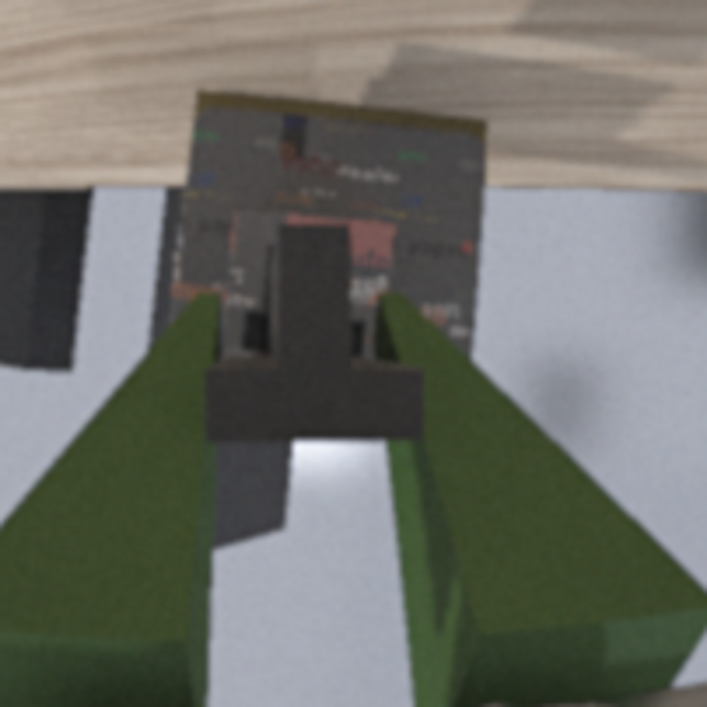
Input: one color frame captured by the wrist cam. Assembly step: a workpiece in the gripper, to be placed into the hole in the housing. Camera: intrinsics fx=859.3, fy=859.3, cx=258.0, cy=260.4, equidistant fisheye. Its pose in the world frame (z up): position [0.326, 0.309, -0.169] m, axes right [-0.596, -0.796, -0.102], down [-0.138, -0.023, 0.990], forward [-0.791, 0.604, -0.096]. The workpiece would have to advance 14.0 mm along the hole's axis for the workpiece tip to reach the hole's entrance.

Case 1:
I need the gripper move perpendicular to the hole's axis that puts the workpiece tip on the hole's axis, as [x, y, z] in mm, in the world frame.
[-1.8, -2.5, -10.1]
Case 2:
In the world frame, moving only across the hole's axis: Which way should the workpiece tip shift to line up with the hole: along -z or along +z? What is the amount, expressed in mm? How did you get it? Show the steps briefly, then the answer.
Move right ≈ 4.1 mm, along [-0.59, -0.80, -0.10]
Move down in the image ≈ -9.8 mm, along [-0.06, -0.08, 0.99]
z: 4.1 × -0.1 + -9.8 × 0.99 = -10.1 mm
Answer: -z, 10.1 mm
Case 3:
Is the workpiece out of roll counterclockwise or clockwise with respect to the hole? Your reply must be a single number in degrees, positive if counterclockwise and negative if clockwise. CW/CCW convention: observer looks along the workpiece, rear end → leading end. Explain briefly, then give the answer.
Across its leading end, its midline runs from (291, 270) to (291, 400)
Matched to the hole, that would run from (298, 271) to (285, 399)
So it's rolled about 6° counterclockwise
Answer: 6
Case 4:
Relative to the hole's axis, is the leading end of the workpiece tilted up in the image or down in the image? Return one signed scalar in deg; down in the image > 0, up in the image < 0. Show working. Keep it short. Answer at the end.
Leading end at (291, 335)
50 mm back along its center line: (303, 334)
If it were straight, that would be at (299, 332)
The difference has a component of 2.3 px down in the image
At about 6.03 px/mm, that's 2.3 / 6.03 = 0.4 mm
Its rear end leans asin(0.4 / 50) = 0° that way
Answer: 0
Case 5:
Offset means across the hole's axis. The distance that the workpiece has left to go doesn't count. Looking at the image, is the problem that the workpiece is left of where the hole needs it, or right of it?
It's left of it.
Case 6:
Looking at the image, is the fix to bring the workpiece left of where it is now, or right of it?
The fix is to bring it right.
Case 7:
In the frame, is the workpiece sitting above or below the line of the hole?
Below
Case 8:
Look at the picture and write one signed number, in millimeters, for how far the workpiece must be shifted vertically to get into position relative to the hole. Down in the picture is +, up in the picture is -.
-9.8 mm
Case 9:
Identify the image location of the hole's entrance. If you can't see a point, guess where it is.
(307, 295)
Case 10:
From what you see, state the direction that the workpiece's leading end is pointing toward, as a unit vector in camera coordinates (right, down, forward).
[0.00, 0.09, 1.00]
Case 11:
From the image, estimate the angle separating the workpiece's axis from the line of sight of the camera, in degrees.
2 degrees
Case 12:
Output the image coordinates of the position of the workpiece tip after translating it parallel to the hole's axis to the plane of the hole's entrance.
(290, 336)
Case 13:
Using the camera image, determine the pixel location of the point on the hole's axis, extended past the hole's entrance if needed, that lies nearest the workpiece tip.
(310, 291)
